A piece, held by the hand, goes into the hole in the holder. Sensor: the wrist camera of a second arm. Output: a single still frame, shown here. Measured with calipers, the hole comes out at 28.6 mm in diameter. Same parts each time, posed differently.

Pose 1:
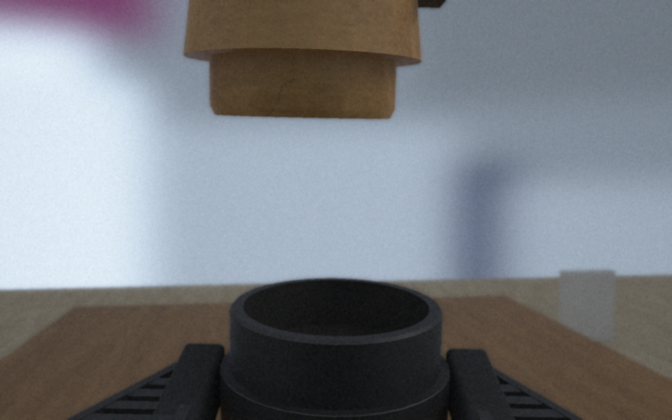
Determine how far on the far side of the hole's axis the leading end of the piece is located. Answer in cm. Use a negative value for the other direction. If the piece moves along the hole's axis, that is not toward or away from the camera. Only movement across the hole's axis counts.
+0.19
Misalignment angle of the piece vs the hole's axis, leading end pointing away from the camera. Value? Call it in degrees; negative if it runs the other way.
+2
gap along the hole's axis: 2.86 cm

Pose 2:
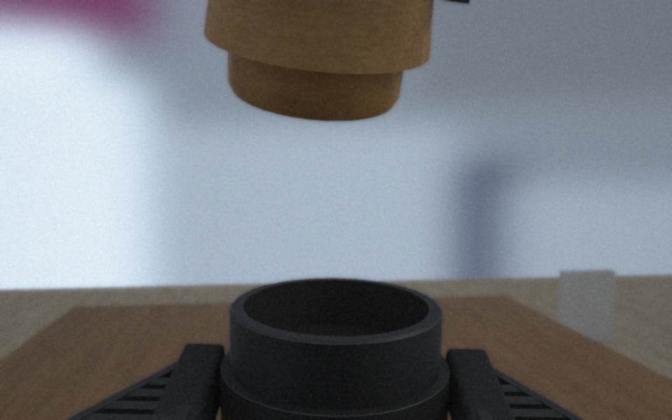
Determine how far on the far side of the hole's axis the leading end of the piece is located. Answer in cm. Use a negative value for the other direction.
+0.89
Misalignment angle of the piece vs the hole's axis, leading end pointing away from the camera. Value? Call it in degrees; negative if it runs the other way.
+21
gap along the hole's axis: 3.27 cm

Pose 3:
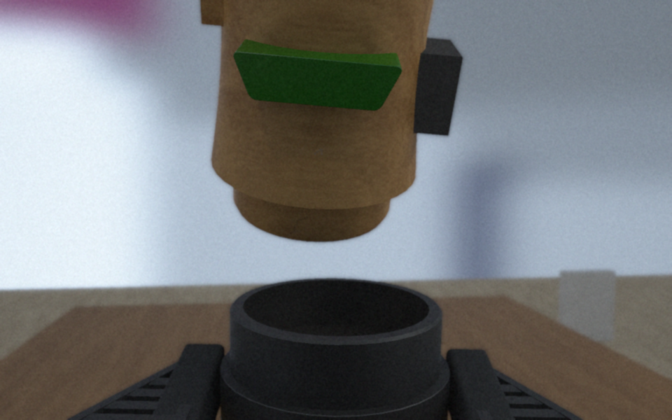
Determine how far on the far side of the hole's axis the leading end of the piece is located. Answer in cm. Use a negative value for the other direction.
+1.56
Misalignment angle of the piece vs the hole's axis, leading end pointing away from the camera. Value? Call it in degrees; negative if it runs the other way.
+20
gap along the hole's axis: 1.34 cm

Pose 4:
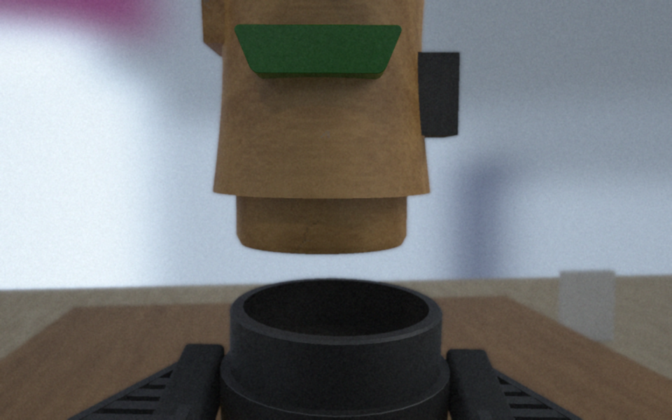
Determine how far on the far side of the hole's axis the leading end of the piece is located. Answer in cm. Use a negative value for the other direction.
+0.63
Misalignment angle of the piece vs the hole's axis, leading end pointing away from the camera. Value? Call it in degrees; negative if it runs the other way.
-3
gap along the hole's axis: 0.85 cm

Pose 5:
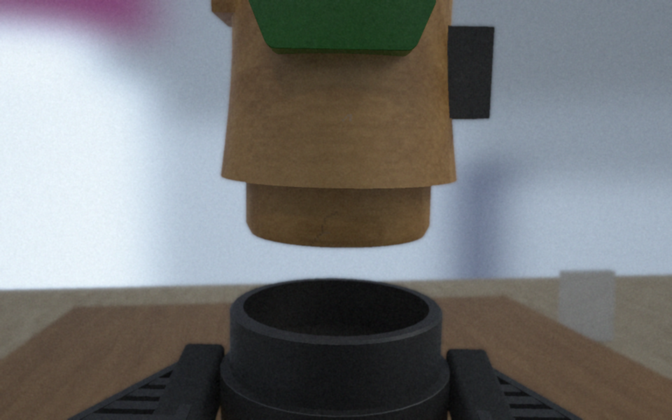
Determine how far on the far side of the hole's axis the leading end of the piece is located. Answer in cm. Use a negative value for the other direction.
0.00
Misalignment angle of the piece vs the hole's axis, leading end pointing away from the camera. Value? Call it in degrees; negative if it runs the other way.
0
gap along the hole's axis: 1.15 cm

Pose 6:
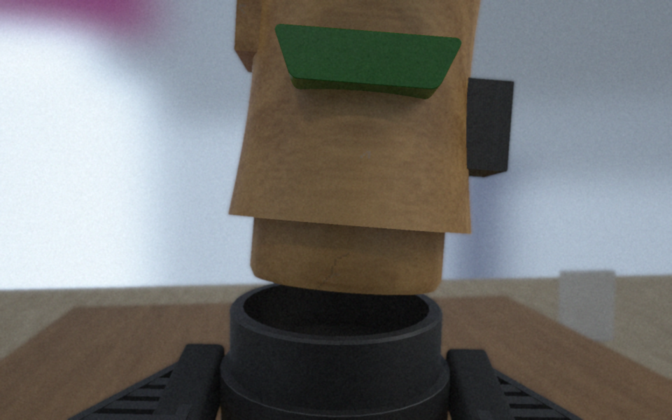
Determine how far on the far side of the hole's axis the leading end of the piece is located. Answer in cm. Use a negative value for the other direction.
-0.51
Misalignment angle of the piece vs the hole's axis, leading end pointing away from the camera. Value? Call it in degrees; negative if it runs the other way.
-9
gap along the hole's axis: 0.50 cm

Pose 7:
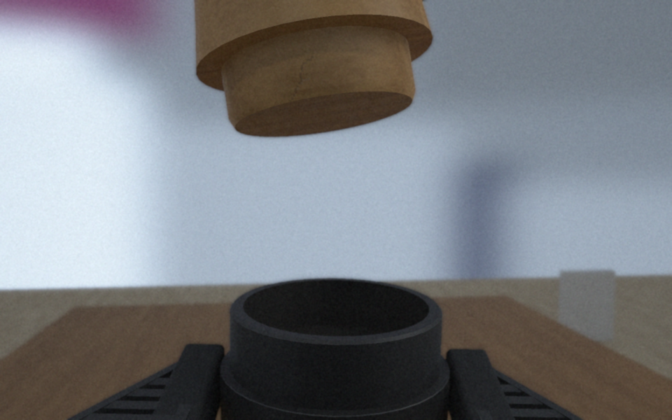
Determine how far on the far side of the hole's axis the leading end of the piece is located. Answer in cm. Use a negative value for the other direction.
-0.05
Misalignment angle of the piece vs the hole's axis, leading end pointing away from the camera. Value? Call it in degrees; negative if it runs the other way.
-11
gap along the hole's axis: 2.85 cm
